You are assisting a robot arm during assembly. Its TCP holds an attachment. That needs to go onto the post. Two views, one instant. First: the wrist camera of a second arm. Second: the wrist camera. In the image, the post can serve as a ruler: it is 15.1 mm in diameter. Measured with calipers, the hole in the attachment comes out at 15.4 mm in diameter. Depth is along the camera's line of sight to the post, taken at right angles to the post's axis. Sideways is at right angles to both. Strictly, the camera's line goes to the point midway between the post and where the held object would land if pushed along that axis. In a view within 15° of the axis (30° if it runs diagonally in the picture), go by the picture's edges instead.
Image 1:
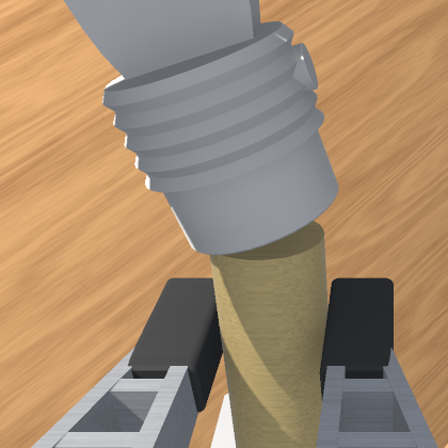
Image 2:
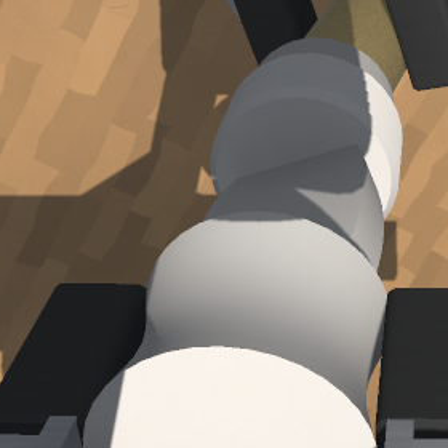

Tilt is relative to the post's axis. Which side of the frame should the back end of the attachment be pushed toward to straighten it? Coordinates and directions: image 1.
Right
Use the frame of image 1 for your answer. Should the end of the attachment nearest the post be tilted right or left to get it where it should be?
left
